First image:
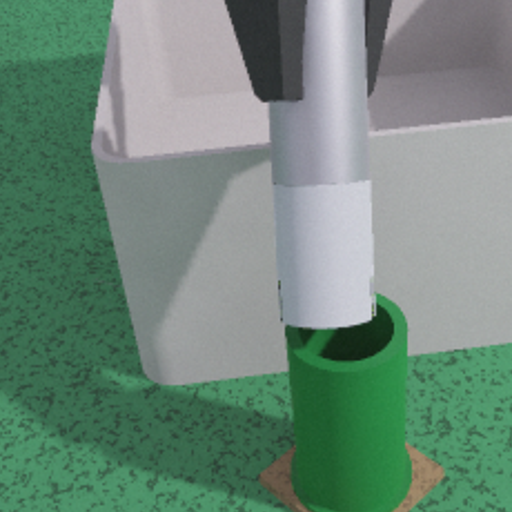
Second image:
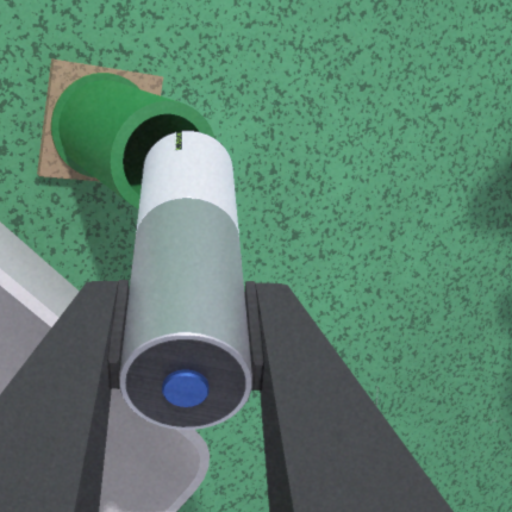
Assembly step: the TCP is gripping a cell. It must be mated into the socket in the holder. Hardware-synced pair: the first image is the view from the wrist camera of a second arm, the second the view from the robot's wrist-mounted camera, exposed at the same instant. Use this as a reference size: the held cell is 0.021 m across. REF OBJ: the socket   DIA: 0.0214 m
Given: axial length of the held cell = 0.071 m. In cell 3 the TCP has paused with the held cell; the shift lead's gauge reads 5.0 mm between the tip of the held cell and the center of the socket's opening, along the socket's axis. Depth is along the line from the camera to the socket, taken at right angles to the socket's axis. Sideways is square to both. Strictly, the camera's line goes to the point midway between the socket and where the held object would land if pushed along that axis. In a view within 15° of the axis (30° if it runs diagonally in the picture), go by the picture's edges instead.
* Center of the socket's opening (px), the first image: [346, 327]
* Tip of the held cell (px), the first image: [327, 317]
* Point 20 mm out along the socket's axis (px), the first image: [343, 257]
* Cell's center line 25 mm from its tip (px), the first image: [322, 203]
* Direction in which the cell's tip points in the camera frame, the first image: [0.05, 0.99, 0.14]
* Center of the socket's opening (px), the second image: [165, 158]
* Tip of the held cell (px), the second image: [188, 171]
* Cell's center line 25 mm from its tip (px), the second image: [187, 228]
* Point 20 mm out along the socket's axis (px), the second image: [199, 176]
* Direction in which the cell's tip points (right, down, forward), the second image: [0.01, -0.55, 0.84]
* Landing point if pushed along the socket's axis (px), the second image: [180, 166]
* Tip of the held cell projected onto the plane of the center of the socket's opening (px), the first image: [328, 333]
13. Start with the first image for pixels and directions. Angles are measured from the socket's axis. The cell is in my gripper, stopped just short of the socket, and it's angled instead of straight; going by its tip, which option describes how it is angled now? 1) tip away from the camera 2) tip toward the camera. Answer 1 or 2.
2
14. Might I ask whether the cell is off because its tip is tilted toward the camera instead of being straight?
Yes
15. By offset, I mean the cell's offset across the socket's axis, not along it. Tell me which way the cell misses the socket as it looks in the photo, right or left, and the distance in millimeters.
Left, 4.1 millimeters
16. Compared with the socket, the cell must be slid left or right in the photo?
Right
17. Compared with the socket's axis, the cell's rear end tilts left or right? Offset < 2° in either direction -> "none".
none
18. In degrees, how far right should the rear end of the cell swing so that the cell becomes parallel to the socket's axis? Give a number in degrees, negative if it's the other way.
0
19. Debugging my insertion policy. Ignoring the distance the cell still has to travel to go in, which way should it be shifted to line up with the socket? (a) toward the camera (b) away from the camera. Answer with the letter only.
b
